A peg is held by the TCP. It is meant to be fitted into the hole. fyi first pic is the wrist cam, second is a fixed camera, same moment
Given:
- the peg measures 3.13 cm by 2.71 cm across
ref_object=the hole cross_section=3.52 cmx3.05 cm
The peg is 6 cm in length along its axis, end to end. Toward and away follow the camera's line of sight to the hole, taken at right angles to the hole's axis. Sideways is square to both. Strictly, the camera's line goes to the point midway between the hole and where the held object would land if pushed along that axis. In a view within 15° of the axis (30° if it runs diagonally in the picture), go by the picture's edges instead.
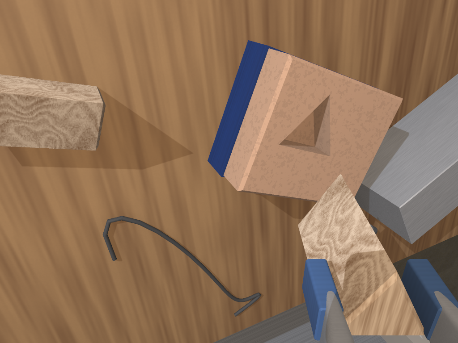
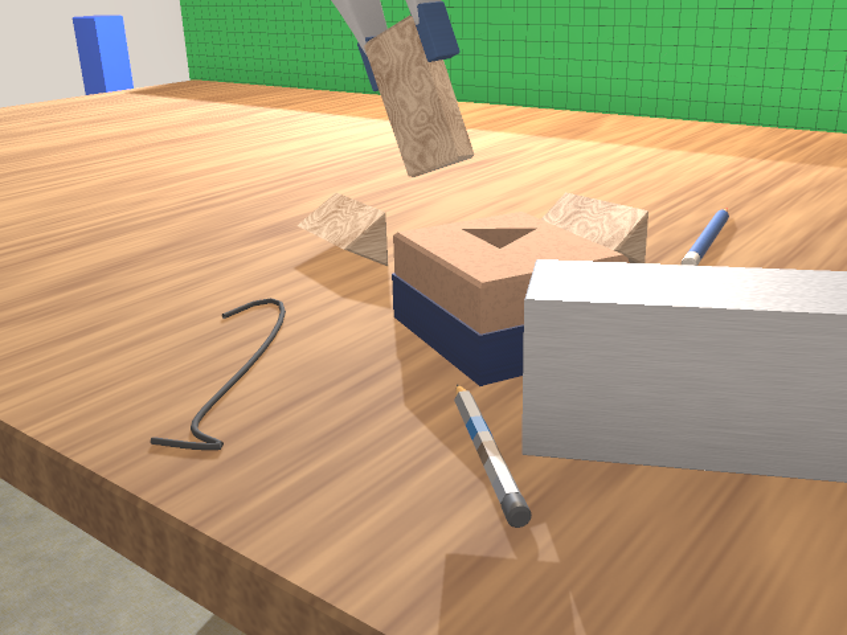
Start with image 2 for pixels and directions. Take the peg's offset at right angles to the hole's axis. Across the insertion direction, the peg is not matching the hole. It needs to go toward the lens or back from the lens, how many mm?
Back from the lens, 10.4 mm.

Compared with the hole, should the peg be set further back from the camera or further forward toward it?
Further back

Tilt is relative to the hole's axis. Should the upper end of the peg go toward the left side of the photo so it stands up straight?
No

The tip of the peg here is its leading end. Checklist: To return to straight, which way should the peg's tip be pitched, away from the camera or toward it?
The tip should be pitched 14.7° away from the camera.

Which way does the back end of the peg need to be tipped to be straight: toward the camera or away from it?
The back end needs to be tipped toward the camera.

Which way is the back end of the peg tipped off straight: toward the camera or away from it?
The back end is tipped away from the camera.

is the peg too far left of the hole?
yes

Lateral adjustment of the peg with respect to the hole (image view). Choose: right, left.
Right
